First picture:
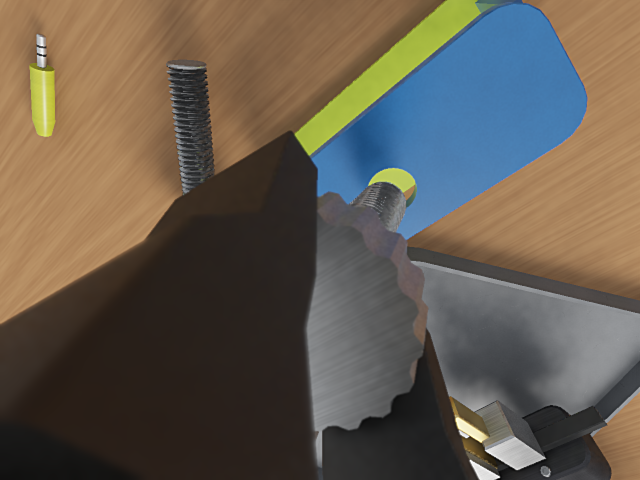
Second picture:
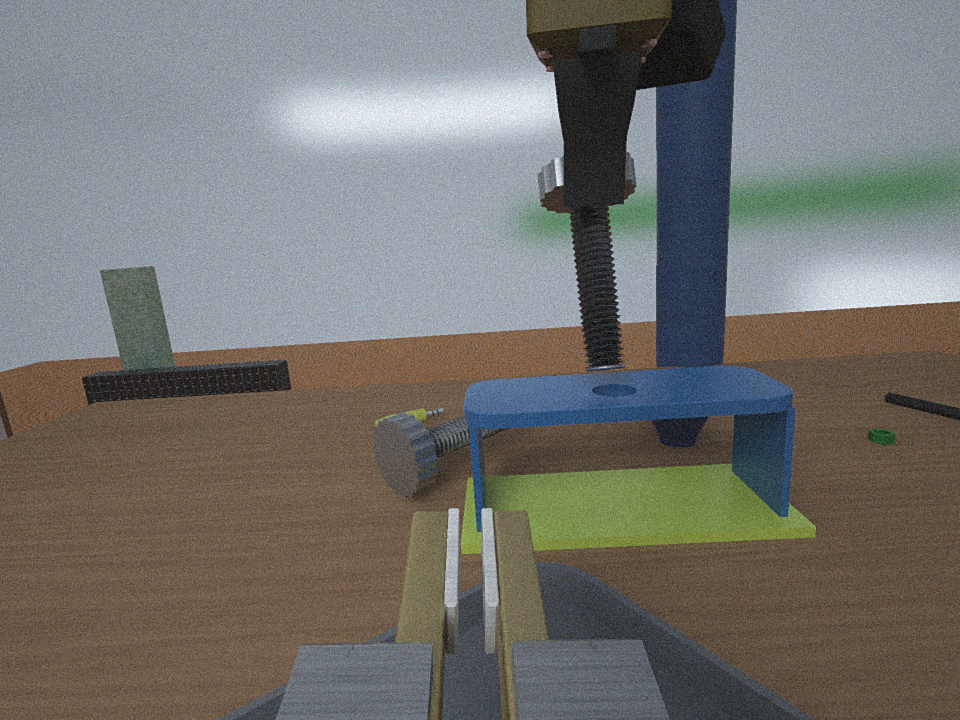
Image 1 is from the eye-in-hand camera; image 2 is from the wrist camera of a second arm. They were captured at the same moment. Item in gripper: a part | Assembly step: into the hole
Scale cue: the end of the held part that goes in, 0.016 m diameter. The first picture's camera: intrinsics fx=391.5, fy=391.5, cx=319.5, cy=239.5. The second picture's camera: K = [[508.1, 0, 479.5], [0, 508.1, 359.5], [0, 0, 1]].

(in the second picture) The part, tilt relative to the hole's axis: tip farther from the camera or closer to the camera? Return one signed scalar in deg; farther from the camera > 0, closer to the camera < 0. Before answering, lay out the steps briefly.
If it were straight, the part would be seen about 75° from end-on
It's seen about 92° from end-on
Its rear end leans 92 - 75 = 17° farther from the camera, so its tip points closer to the camera
So: -17
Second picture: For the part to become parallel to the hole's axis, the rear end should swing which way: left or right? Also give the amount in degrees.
Right, 5 degrees
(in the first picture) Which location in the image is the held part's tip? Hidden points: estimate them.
(383, 203)
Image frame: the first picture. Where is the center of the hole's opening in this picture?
(391, 191)
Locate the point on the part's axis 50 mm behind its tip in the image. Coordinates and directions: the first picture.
(345, 255)
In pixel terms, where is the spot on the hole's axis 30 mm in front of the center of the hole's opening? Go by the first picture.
(397, 234)
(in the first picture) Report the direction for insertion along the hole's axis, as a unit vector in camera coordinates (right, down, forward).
[0.11, -0.53, 0.84]
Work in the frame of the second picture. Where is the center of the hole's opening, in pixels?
(614, 390)
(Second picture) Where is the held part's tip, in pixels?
(605, 369)
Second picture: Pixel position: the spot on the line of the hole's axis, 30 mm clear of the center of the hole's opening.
(613, 314)
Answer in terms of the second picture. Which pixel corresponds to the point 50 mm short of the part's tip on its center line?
(592, 245)
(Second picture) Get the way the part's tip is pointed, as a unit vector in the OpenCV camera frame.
[0.09, 0.99, -0.07]
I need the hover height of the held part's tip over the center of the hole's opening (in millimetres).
8.2 mm
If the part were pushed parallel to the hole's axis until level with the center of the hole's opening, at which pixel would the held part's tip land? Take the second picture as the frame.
(605, 389)
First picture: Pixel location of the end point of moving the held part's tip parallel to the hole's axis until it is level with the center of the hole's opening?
(382, 193)
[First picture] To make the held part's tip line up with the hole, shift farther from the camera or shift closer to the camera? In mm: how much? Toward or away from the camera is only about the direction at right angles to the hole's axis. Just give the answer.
Closer, 0.4 mm
